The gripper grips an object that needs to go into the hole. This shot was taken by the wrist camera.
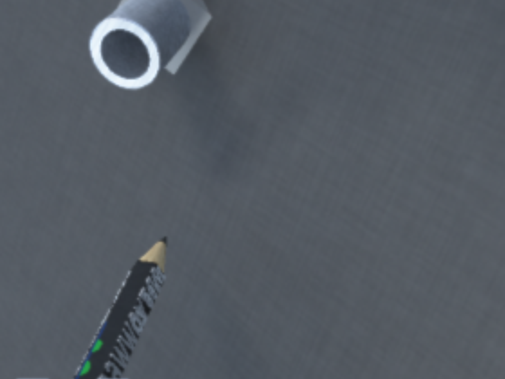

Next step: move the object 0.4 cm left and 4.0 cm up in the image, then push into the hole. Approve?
Not yet. Tilt the object's back end 2 degrees left, pivoting on its leading end. Then make that move, and slide it straight in.
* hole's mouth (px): [125, 54]
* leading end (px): [165, 237]
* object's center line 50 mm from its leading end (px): [106, 357]
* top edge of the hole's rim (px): [119, 28]
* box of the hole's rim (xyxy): [100, 29, 150, 79]
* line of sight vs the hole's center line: 25 degrees
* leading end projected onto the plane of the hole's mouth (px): [177, 214]
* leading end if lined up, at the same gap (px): [107, 72]
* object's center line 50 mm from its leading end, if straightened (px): [99, 362]
